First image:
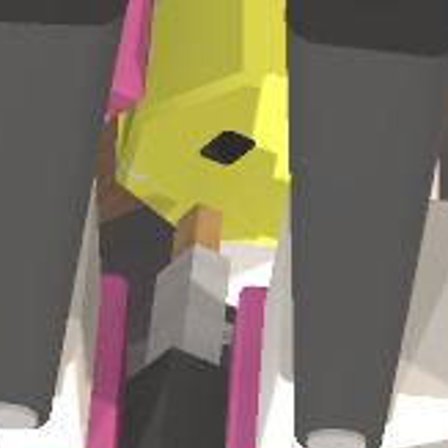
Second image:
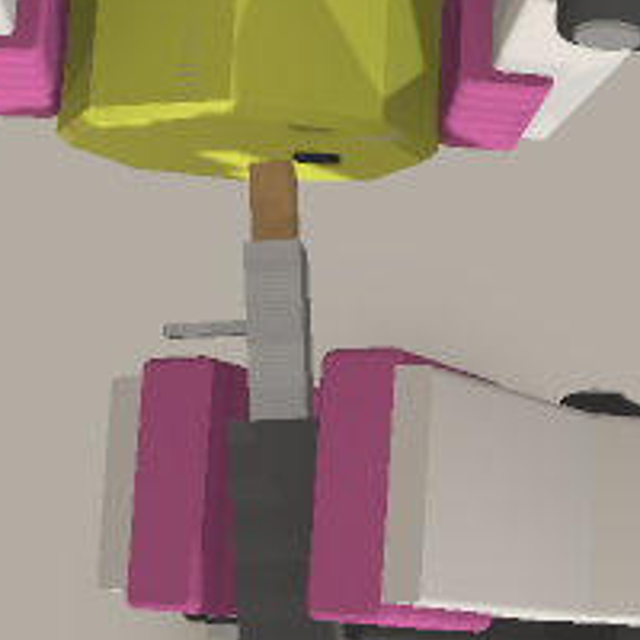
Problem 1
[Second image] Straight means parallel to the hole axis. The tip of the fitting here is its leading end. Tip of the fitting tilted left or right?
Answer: Left
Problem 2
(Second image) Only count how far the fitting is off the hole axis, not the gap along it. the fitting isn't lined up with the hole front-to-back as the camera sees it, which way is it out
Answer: forward, toward the camera
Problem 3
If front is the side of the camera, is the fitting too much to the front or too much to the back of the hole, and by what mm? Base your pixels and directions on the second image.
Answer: Too much to the front, 9 mm.
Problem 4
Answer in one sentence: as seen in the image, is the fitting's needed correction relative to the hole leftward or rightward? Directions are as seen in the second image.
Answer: Its needed correction is rightward.
